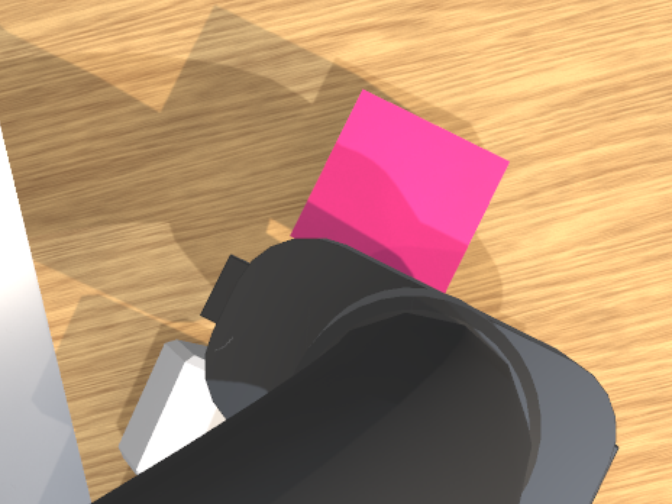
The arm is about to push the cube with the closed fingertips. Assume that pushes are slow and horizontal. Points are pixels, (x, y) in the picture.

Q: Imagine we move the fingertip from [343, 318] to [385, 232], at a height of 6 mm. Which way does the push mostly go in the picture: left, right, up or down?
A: up

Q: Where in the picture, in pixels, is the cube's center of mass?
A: [399, 200]

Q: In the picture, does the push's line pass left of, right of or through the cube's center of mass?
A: Through it

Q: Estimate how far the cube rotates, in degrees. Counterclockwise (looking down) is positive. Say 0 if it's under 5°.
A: 0
